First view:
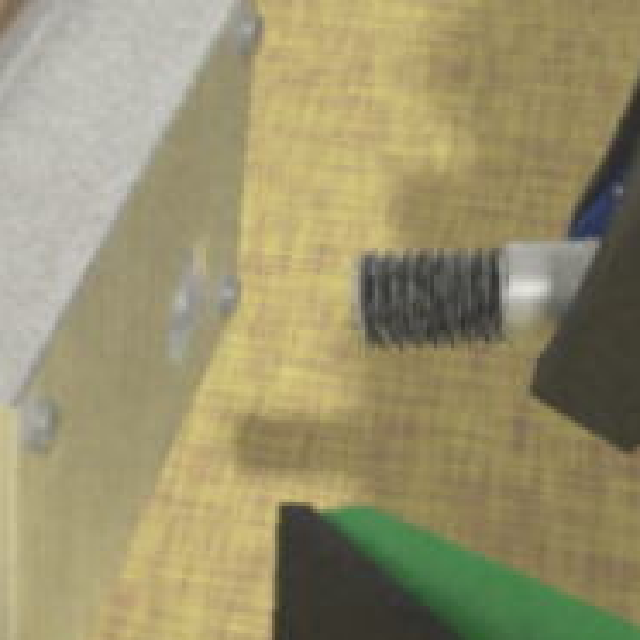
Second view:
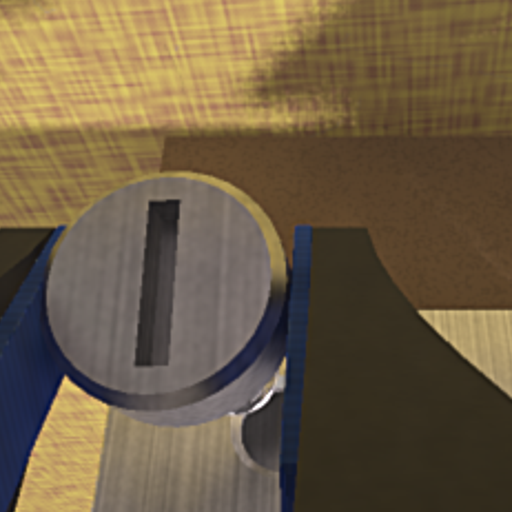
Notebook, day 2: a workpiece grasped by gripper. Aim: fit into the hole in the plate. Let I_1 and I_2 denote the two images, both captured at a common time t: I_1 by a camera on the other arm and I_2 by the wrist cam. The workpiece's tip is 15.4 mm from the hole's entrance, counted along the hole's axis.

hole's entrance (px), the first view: [189, 296]
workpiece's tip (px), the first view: [360, 301]
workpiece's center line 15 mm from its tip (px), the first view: [526, 295]
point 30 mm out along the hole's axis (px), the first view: [513, 356]
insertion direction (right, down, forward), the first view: [-0.92, -0.19, 0.34]
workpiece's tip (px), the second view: [236, 371]
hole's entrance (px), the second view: [283, 425]
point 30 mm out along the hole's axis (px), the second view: [270, 309]
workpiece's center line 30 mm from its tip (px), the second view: [162, 285]
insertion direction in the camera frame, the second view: [0.00, 0.59, 0.81]
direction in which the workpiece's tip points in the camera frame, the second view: [0.09, 0.41, 0.91]
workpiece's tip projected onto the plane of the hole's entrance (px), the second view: [246, 423]
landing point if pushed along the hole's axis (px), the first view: [201, 272]
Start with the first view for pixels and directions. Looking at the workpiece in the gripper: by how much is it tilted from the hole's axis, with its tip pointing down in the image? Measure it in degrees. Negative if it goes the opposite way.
13
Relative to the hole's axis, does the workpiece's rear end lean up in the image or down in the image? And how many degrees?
up, 13°
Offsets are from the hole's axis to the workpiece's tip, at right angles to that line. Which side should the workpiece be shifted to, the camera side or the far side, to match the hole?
The camera side, 3.9 mm.
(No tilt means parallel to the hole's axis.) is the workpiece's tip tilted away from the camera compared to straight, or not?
yes
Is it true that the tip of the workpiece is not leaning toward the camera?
Yes
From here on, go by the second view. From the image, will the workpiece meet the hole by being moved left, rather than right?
No
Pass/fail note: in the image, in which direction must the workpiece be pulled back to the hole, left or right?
Right
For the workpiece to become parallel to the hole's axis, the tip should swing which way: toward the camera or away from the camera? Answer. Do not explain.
toward
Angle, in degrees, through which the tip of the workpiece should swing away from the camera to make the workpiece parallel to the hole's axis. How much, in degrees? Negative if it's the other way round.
-11
